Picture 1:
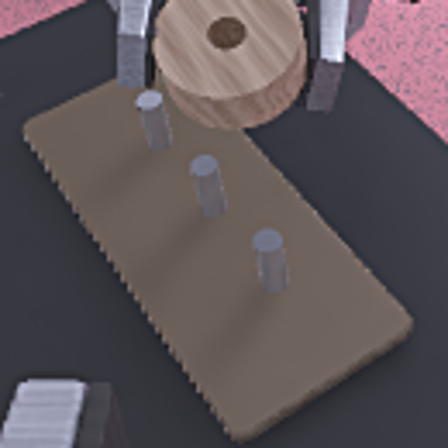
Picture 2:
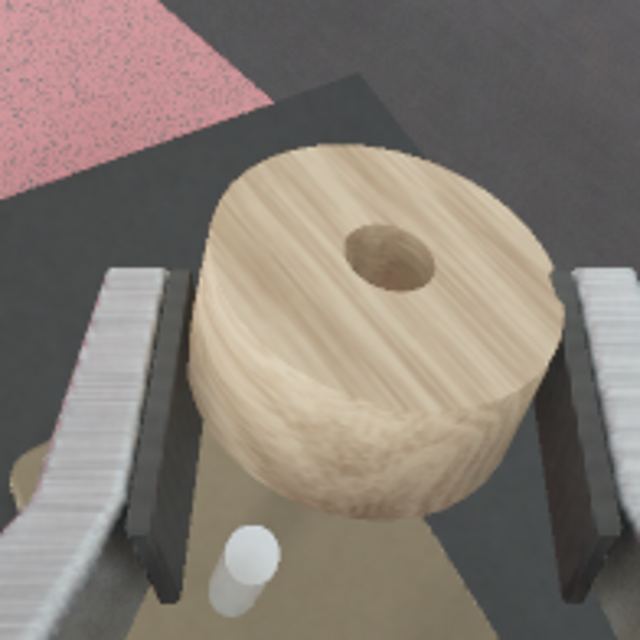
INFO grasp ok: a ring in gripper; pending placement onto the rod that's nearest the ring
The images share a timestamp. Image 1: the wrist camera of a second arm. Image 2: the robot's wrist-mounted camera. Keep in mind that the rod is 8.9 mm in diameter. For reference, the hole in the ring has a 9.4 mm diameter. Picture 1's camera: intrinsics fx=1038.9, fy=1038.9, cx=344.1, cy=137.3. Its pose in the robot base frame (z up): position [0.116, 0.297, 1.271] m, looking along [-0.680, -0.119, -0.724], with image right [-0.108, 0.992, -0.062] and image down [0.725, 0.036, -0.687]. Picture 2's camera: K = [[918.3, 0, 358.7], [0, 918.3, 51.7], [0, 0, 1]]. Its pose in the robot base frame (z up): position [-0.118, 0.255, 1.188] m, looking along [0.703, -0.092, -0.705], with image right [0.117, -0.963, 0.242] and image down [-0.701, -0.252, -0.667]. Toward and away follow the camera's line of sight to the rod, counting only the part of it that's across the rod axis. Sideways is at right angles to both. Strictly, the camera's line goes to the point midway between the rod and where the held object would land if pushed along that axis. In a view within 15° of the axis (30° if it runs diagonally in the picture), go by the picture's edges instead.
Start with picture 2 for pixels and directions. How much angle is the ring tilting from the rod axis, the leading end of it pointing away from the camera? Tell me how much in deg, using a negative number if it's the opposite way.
-14
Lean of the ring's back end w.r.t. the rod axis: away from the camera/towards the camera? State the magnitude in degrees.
Away, 14°
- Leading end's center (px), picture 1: [236, 67]
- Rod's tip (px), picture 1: [267, 240]
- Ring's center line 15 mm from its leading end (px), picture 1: [227, 34]
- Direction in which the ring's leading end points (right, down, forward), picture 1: [0.05, 0.46, 0.88]
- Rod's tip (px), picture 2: [252, 554]
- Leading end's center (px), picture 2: [353, 363]
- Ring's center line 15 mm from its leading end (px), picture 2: [387, 262]
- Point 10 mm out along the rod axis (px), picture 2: [262, 536]
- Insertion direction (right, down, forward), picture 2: [-0.24, 0.67, 0.70]
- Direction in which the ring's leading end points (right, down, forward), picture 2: [-0.23, 0.84, 0.49]
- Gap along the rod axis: 71.2 mm
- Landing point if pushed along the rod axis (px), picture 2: [249, 551]
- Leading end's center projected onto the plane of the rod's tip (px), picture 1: [269, 241]
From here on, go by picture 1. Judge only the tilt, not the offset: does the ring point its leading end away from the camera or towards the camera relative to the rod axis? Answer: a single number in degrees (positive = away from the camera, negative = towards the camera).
16
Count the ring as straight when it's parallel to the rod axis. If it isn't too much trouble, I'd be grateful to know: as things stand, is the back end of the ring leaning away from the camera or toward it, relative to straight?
Toward
